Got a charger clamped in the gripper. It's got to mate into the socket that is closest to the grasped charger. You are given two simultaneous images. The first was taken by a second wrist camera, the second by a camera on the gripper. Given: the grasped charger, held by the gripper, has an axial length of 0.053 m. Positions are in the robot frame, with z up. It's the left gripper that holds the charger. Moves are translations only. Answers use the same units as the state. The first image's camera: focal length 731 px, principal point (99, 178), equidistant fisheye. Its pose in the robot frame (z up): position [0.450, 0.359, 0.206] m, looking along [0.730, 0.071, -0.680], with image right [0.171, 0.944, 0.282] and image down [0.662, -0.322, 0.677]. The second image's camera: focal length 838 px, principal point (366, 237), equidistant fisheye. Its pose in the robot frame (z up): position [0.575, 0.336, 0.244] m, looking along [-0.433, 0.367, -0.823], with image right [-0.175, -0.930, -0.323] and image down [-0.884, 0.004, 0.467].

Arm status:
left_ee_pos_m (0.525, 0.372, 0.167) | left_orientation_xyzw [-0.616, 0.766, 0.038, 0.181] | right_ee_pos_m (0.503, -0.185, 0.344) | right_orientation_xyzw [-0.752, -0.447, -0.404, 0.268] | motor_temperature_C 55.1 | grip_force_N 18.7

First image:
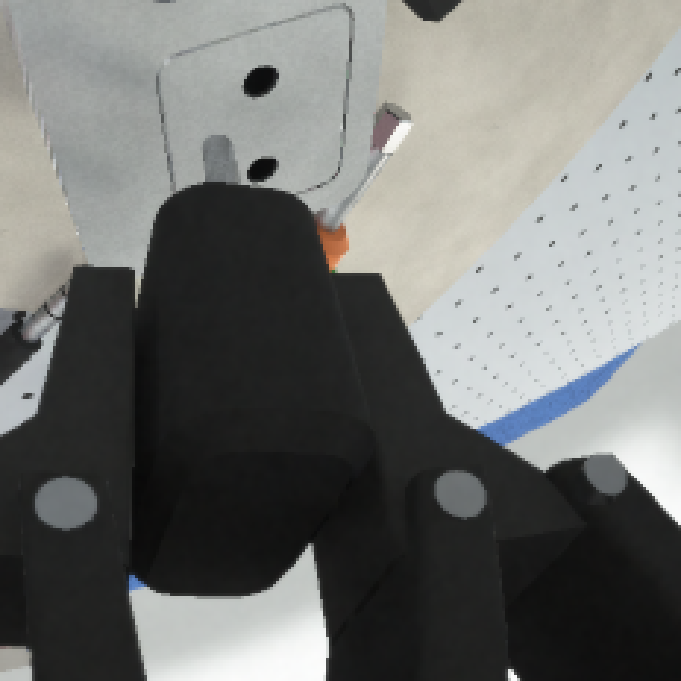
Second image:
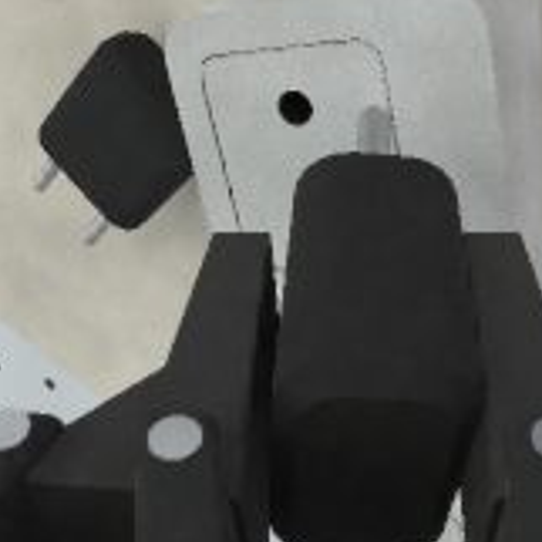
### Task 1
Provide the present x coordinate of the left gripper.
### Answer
0.525 m

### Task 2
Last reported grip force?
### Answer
18.7 N
